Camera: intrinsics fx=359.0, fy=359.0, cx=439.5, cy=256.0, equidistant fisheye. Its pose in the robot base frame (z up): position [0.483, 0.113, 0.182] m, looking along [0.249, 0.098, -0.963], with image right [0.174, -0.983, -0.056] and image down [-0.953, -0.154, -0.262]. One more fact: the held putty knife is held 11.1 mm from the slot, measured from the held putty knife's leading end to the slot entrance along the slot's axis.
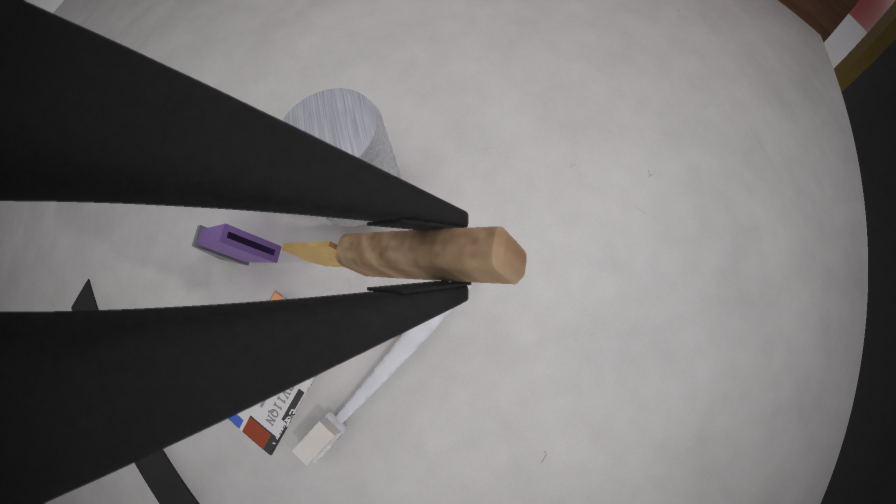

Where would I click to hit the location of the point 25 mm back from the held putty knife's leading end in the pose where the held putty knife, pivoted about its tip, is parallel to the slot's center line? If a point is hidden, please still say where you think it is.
(329, 254)
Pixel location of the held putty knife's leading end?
(295, 255)
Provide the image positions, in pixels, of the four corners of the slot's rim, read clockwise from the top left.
(228, 231), (275, 250), (273, 255), (226, 237)
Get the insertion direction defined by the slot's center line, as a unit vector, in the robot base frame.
[0.00, 0.86, -0.51]
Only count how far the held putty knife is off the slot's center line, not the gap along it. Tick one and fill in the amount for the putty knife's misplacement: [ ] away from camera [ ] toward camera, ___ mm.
Away from camera, 16.3 mm
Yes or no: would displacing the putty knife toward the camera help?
Yes
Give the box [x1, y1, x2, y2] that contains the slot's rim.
[226, 231, 275, 255]
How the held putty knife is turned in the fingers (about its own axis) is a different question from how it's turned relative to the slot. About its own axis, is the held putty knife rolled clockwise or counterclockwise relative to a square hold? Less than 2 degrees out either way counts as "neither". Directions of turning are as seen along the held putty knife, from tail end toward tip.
Clockwise
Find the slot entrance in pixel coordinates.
(251, 244)
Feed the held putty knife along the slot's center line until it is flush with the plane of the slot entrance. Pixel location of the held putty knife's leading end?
(283, 255)
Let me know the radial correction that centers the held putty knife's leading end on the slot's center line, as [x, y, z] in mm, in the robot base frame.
[-0.4, 8.8, 14.8]
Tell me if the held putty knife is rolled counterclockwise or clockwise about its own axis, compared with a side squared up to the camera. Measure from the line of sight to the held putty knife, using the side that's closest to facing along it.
Clockwise
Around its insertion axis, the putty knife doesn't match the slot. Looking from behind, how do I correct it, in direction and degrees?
Counter-clockwise by 2°
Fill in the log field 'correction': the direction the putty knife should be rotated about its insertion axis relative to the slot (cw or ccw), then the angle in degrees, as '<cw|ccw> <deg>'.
ccw 2
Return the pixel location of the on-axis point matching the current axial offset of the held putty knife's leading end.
(262, 243)
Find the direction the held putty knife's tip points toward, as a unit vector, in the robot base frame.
[0.00, 0.87, -0.50]
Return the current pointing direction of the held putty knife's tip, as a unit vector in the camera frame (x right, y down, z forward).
[-0.83, -0.01, 0.56]
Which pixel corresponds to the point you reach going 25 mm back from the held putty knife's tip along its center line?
(330, 255)
